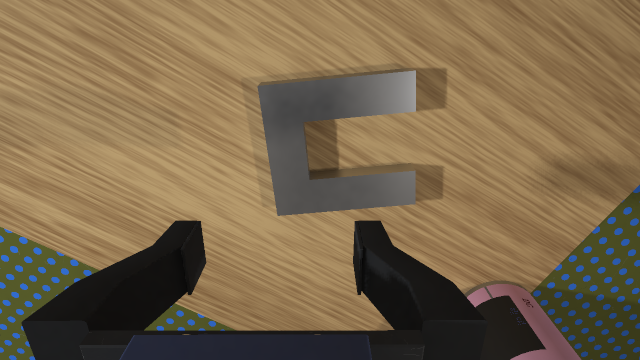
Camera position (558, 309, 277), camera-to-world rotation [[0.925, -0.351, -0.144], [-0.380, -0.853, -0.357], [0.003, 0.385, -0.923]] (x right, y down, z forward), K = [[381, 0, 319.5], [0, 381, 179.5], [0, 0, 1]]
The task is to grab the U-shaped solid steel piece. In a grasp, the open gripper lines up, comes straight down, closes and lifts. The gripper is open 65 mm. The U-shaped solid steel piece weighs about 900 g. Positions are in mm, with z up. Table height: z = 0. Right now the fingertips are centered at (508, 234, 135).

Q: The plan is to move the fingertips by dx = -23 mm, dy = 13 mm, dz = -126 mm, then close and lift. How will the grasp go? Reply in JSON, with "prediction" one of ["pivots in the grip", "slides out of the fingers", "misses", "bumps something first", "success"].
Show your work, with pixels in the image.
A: Open fingertips: (215, 146) and (303, 146)
Their height above the table: 9 mm
Way in: a finger hits the U-shaped solid steel piece at (304, 138).
Answer: {"prediction": "bumps something first"}
